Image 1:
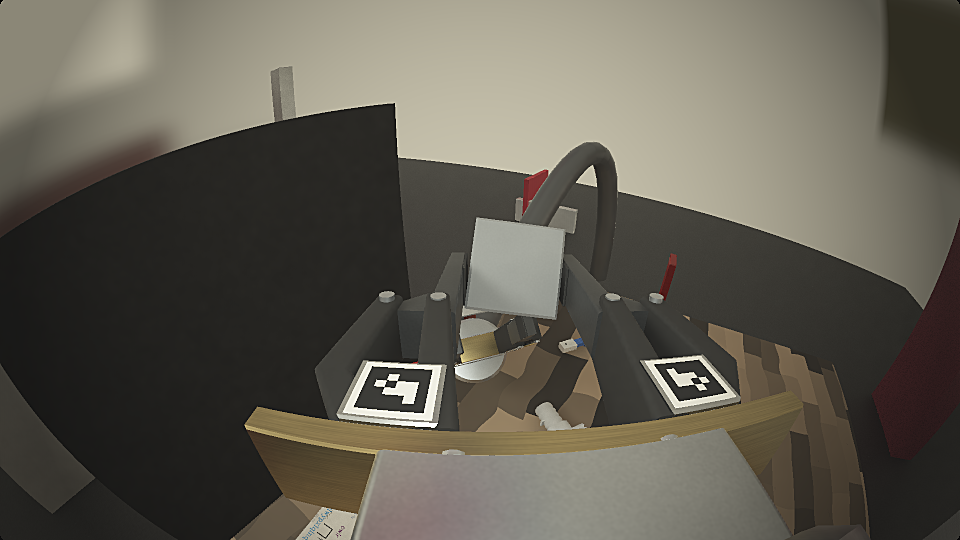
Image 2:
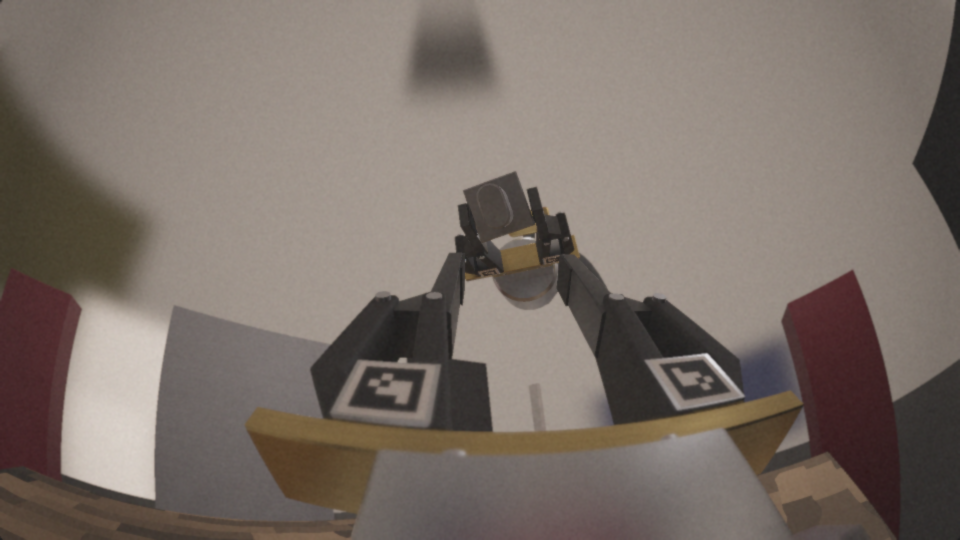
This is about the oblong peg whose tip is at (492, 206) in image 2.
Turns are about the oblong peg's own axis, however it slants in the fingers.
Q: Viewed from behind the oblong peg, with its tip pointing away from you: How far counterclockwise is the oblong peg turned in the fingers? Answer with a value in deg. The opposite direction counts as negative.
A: -7
